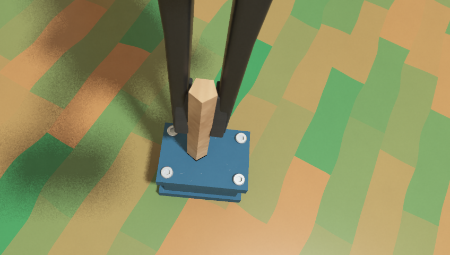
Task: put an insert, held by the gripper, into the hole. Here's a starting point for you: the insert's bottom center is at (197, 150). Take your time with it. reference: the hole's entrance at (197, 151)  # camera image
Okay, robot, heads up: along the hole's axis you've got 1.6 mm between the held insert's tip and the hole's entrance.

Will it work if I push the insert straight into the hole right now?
Yes. It's lined up and straight, so slide it straight in.

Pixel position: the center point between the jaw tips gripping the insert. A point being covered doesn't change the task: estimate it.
(199, 127)

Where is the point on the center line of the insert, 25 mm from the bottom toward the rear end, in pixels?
(199, 133)

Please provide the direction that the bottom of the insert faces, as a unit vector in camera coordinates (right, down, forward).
[-0.11, 0.42, 0.90]

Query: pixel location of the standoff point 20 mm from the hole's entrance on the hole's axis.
(198, 138)

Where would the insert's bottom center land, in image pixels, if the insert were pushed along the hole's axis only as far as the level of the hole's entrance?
(197, 151)

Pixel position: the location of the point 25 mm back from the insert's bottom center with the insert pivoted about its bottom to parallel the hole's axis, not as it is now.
(199, 133)
